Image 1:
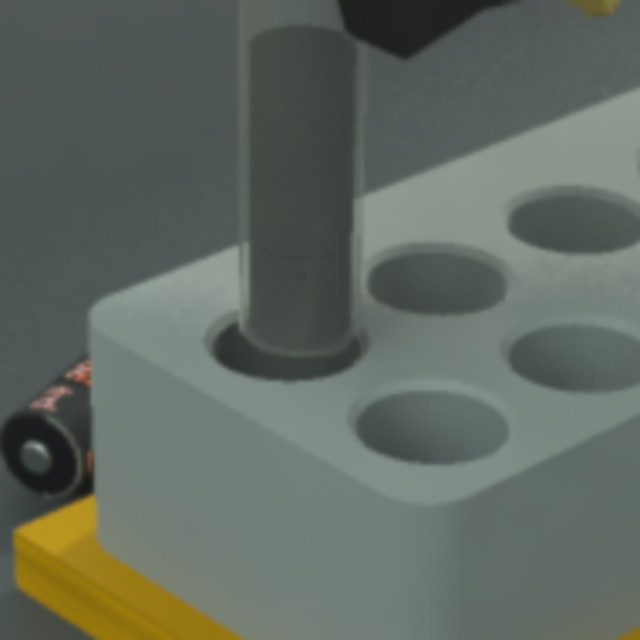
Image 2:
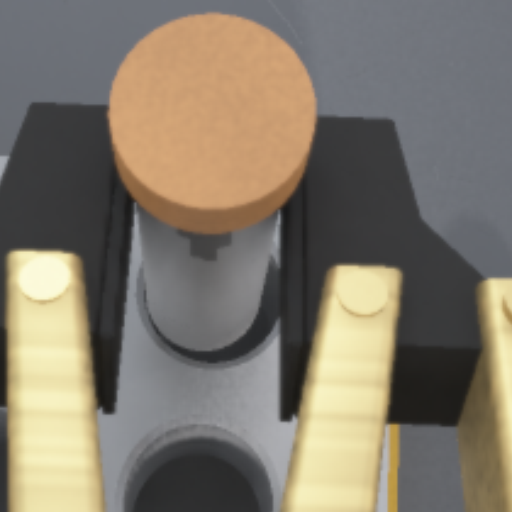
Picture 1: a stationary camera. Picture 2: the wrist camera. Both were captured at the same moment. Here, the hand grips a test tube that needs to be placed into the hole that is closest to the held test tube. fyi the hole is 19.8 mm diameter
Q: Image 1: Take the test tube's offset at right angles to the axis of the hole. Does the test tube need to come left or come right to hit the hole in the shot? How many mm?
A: Left, 1.7 mm
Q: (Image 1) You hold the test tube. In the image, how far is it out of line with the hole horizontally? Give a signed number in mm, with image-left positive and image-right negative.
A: -1.7 mm
